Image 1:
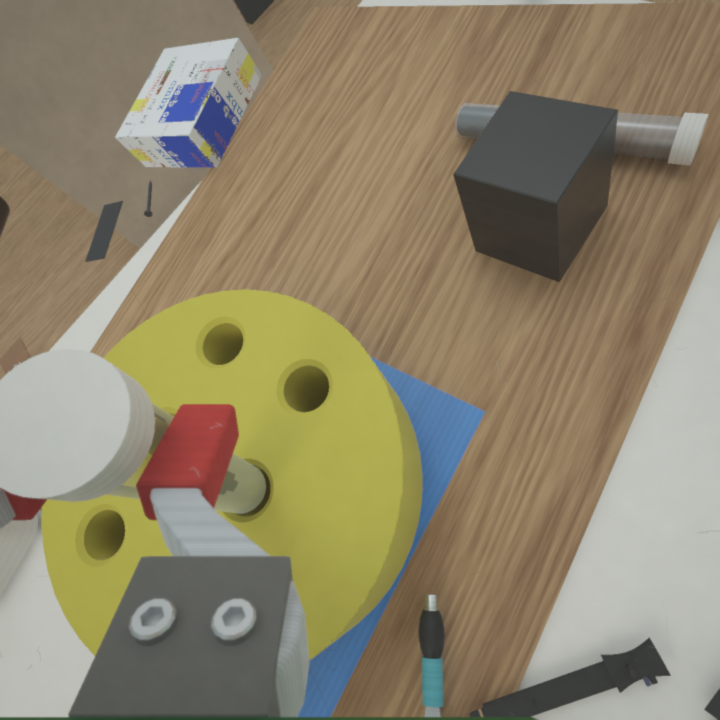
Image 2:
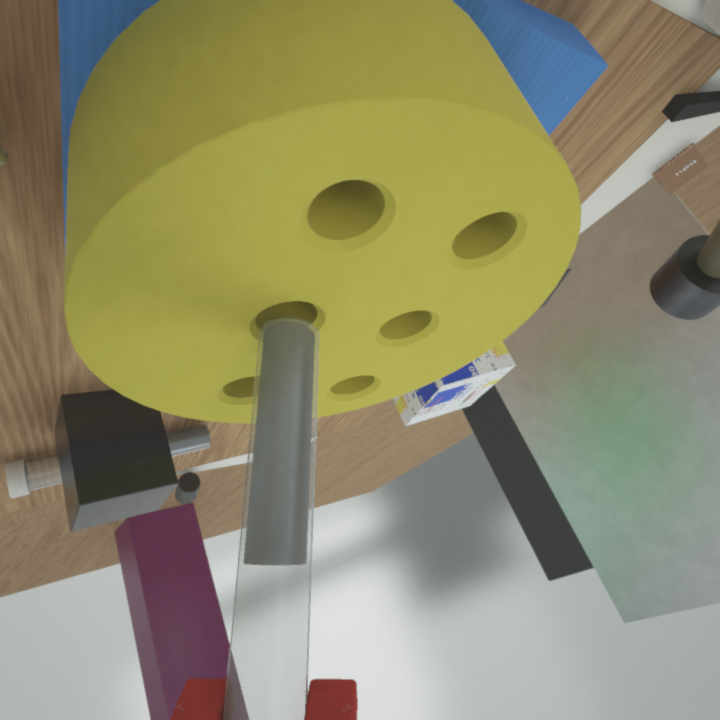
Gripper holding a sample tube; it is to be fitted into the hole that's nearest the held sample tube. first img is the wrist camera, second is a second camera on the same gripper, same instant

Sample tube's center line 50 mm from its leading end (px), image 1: (197, 472)
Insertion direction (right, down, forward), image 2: [-0.25, -0.86, 0.45]
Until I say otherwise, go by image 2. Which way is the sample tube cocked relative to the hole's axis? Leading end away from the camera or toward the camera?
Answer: Toward
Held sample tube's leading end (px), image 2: (289, 330)
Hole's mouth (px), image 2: (288, 324)
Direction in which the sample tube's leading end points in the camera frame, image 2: [-0.01, -0.90, 0.43]
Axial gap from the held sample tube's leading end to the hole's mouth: 2 mm
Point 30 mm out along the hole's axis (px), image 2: (308, 418)
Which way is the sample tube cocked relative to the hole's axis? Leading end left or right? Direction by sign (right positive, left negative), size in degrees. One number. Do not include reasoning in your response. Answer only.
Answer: 14
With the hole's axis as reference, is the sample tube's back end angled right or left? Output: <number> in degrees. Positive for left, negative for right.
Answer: 14
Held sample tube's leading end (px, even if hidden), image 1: (242, 488)
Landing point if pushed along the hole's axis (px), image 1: (244, 488)
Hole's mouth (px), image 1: (244, 489)
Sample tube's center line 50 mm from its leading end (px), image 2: (278, 510)
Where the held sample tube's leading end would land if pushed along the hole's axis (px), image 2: (288, 324)
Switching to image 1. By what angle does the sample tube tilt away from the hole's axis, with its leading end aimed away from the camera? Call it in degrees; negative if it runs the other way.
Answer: 14
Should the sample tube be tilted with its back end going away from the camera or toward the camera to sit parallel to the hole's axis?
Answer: Away
